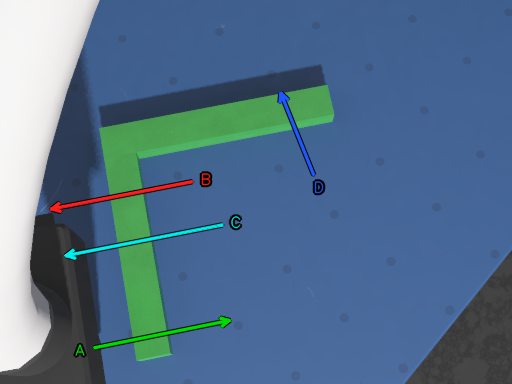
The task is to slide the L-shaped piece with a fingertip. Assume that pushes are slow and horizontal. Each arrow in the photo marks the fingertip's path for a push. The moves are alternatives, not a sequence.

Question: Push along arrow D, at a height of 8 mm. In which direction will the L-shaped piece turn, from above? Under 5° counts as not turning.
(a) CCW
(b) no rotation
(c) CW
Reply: a

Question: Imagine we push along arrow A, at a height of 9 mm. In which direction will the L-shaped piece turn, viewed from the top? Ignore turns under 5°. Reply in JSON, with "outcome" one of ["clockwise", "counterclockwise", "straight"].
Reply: {"outcome": "counterclockwise"}
